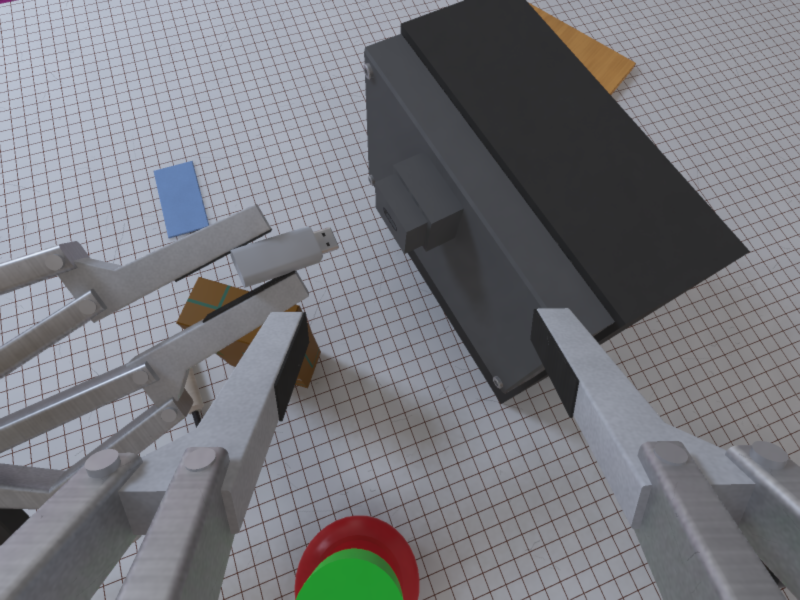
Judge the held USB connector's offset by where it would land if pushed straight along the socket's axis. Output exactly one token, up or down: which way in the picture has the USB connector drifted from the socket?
up

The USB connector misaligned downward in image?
No

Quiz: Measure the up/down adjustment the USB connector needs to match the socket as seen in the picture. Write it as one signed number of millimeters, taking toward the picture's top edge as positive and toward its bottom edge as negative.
-2 mm

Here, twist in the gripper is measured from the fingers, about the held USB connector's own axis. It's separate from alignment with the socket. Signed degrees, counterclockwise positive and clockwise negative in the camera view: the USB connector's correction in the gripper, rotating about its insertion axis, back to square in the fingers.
-18.6°

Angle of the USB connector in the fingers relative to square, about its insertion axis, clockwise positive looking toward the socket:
-18.6°

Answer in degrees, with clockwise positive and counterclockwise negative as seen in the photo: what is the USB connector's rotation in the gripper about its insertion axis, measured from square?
-18.6°

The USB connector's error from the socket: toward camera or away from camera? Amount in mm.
Away from camera, 2 mm.

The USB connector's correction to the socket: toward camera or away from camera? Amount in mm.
Toward camera, 2 mm.

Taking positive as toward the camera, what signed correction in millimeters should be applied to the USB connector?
+2 mm

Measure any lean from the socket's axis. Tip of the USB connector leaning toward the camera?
No

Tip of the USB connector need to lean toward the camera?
Yes

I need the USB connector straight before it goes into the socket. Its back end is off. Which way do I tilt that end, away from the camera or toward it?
Away from the camera.

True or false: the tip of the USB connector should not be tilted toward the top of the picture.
False

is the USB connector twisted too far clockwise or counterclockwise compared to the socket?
clockwise

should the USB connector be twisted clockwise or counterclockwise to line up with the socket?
counterclockwise
